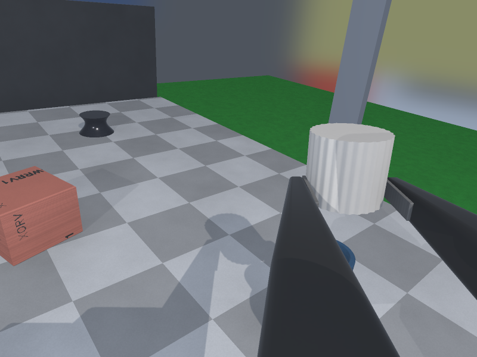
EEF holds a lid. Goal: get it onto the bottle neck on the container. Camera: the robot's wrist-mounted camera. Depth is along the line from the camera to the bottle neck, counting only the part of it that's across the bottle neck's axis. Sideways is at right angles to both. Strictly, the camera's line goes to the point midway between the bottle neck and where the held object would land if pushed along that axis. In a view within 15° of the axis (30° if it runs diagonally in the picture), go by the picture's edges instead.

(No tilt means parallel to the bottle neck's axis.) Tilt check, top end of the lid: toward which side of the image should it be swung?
Right

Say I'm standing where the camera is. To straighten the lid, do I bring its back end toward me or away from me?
Toward
